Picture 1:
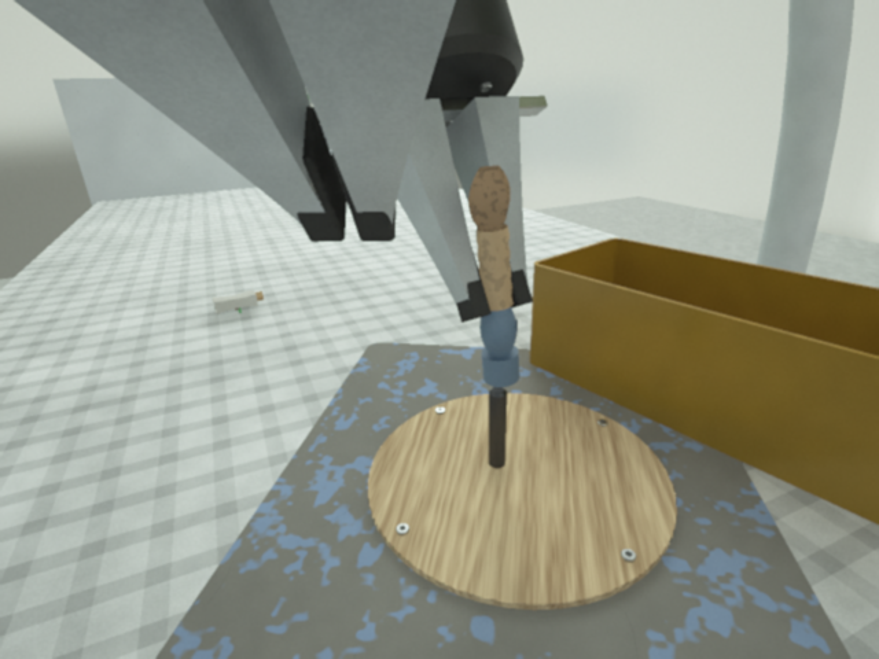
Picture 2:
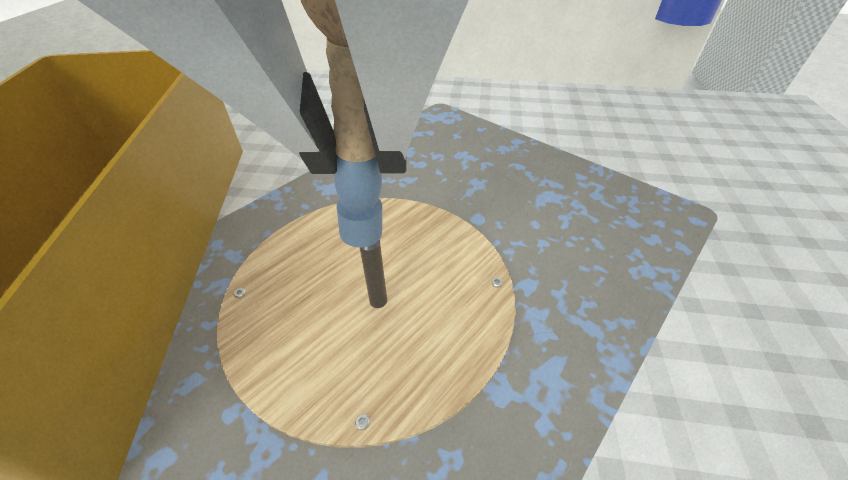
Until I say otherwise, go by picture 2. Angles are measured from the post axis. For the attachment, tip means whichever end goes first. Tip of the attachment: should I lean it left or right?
Right.
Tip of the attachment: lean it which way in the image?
Right
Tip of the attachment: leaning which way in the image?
Left
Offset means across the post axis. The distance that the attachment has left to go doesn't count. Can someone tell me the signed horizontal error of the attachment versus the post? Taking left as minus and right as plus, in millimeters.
-2.6 mm
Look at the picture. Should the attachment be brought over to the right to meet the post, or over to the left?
right
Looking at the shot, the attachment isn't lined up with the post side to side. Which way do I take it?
Right
